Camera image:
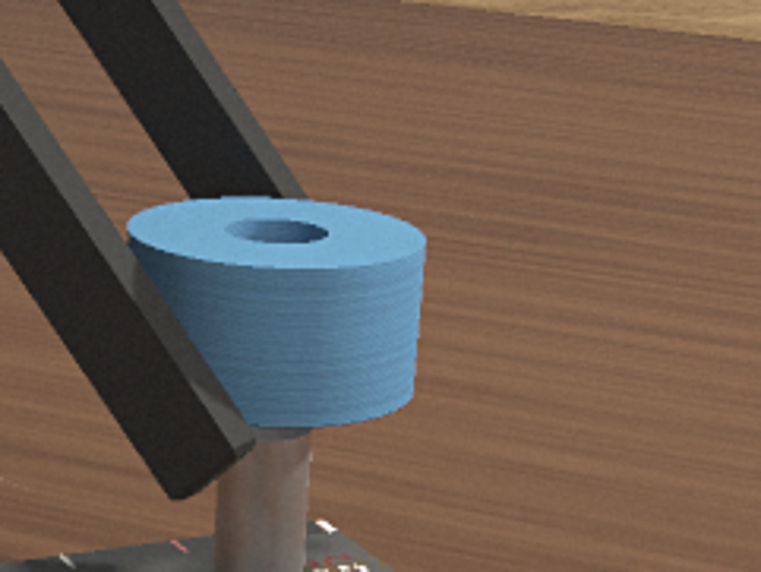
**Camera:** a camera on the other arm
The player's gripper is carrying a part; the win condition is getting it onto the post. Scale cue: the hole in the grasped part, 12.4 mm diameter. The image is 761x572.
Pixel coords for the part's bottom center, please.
(268, 383)
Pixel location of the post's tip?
(265, 425)
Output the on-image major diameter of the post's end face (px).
93
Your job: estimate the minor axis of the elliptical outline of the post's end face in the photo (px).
29
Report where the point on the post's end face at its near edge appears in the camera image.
(264, 440)
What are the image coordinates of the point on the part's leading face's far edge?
(270, 343)
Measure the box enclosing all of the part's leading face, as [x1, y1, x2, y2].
[124, 343, 411, 429]
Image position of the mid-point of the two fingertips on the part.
(303, 432)
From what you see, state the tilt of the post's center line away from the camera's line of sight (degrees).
72.3
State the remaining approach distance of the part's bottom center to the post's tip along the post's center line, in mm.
5.3 mm
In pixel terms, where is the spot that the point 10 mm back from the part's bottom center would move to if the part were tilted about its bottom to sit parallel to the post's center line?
(273, 302)
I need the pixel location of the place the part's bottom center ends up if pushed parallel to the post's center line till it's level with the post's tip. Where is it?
(266, 425)
